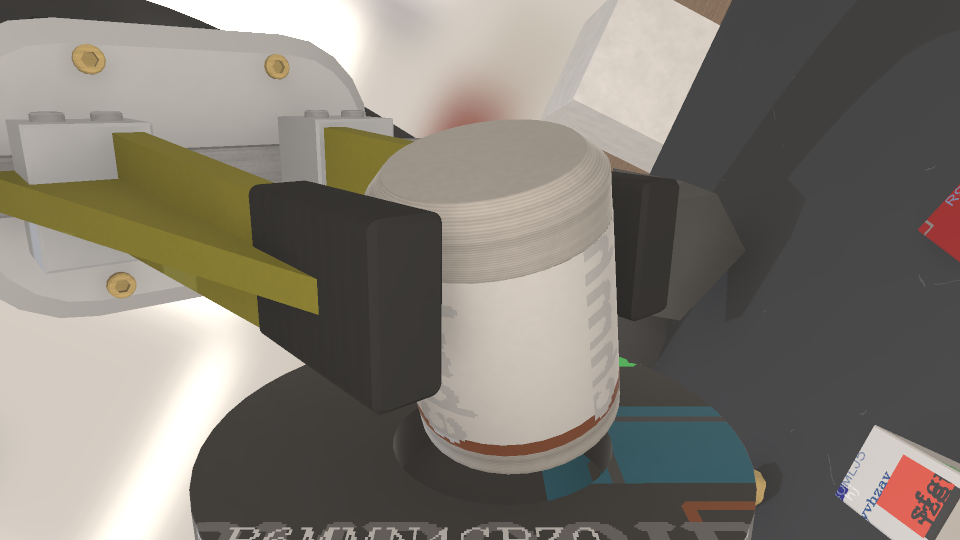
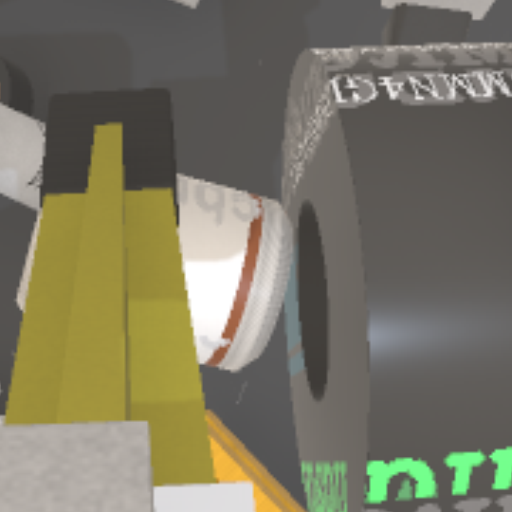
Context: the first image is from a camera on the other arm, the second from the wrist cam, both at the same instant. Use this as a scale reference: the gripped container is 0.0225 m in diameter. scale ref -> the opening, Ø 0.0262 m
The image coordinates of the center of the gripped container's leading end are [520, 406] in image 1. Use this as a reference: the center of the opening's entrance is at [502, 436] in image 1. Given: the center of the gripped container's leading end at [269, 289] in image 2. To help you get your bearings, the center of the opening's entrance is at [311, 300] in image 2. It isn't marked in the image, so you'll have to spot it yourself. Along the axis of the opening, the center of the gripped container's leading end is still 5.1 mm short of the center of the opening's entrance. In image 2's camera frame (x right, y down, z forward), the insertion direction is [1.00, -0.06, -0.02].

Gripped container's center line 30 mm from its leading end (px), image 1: [483, 165]
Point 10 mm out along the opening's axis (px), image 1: [503, 360]
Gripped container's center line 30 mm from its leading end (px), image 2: [41, 231]
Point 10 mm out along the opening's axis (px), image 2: [233, 305]
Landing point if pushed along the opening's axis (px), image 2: [308, 287]
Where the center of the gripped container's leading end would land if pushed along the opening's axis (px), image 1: [519, 446]
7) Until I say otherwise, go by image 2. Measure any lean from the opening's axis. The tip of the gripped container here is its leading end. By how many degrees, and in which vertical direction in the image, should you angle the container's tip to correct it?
17.3° up
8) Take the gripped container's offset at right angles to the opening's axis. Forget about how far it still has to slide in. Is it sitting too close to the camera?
No
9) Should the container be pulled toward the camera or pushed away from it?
pulled
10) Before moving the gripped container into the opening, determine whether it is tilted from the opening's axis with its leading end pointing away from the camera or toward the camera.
Away
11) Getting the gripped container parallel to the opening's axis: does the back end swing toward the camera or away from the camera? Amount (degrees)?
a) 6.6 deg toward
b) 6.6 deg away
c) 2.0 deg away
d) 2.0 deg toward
b
